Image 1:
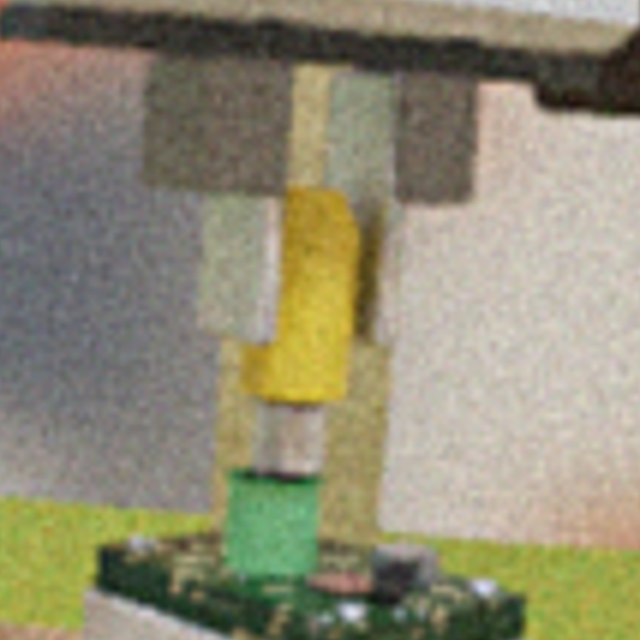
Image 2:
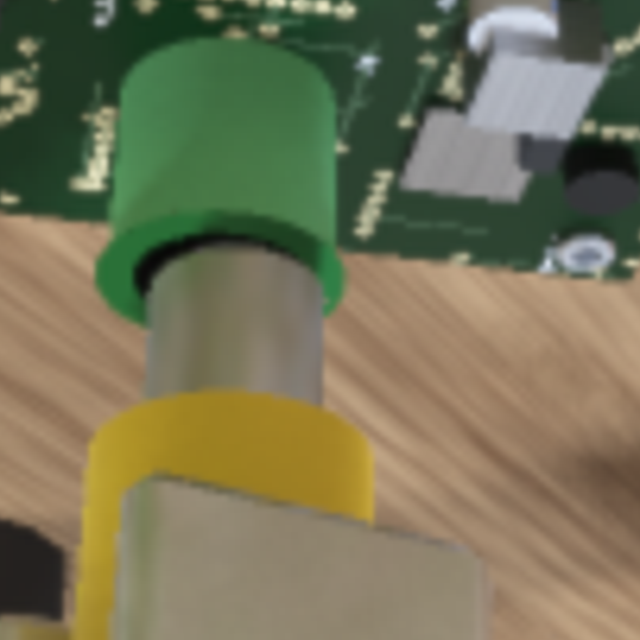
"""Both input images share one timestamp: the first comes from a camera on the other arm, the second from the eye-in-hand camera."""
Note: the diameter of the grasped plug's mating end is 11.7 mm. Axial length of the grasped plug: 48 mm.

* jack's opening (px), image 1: [275, 476]
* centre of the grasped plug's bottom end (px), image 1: [285, 475]
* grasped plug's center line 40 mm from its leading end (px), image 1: [303, 235]
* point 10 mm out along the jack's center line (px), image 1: [279, 417]
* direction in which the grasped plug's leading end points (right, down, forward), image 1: [-0.07, 0.99, 0.09]
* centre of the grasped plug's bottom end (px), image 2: [238, 274]
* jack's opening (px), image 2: [220, 280]
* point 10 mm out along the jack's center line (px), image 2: [215, 410]
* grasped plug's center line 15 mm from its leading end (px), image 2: [230, 474]
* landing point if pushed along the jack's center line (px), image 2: [238, 272]
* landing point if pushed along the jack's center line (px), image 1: [285, 477]
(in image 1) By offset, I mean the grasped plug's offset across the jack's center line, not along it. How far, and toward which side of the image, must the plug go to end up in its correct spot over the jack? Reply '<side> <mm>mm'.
left 1.6mm
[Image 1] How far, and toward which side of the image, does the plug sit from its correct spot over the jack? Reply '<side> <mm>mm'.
right 1.6mm
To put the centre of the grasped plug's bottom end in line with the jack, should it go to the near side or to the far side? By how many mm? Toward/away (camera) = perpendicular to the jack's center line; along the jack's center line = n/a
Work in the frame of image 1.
near side, 0.2 mm
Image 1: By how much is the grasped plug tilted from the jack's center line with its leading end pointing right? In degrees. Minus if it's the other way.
-0.1
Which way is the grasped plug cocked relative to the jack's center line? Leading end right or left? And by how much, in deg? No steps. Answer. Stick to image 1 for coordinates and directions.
left, 0.1 degrees
